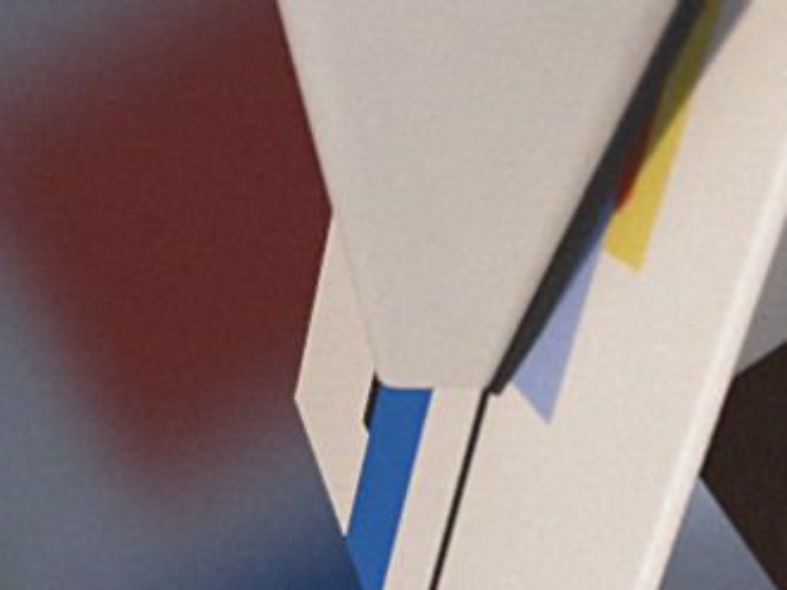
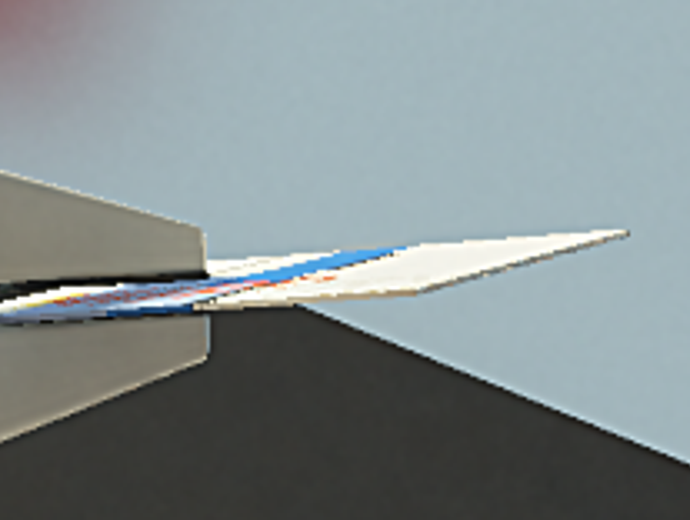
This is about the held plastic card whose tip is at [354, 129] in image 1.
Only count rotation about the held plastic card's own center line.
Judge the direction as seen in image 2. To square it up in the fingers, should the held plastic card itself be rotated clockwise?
Yes
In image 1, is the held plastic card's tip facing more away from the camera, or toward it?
Away
